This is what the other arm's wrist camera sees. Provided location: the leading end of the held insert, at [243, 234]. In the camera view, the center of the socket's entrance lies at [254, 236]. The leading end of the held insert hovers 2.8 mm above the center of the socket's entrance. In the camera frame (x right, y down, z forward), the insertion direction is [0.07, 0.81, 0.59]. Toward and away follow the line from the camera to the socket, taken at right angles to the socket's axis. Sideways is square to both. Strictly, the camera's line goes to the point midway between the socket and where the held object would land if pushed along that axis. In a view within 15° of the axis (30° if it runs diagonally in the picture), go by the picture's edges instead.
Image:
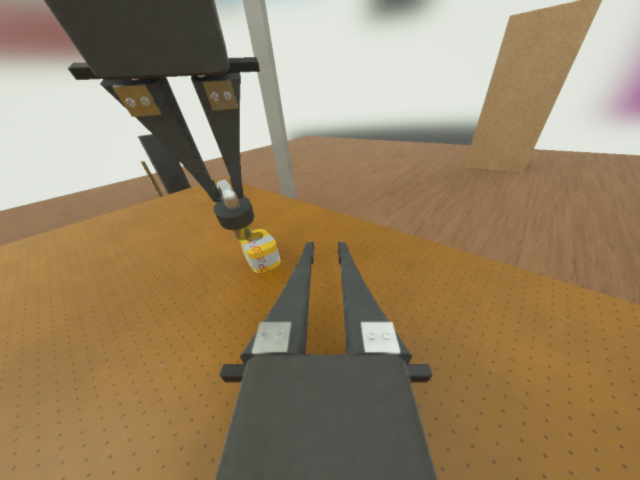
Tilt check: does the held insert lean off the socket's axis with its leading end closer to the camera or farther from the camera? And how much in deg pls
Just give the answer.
farther, 15°
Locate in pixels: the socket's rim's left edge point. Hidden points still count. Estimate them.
[246, 239]
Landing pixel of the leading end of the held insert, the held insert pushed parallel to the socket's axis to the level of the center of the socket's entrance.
[244, 236]
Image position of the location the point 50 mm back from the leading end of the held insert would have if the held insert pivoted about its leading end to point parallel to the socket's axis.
[230, 195]
